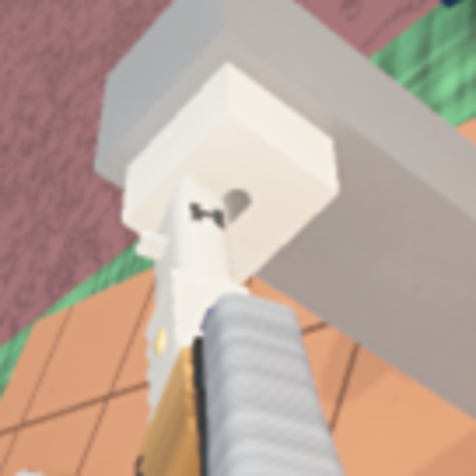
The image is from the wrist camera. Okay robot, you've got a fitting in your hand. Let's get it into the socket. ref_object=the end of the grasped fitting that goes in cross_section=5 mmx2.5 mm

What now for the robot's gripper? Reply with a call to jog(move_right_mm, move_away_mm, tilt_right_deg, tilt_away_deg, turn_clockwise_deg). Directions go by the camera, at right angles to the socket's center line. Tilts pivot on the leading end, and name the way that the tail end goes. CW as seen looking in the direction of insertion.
jog(4.9, 3.0, -4, 6, 20)
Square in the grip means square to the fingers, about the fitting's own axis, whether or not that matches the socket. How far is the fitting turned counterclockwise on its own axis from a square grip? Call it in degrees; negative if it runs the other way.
2
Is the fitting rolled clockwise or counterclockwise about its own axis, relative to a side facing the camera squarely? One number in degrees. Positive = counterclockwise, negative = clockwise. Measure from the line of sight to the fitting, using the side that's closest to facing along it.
-23
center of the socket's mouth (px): (229, 207)
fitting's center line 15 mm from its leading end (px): (192, 262)
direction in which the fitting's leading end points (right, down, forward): [-0.13, -0.53, 0.84]
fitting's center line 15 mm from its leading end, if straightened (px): (182, 274)
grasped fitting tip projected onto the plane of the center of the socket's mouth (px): (186, 184)
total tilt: 7°
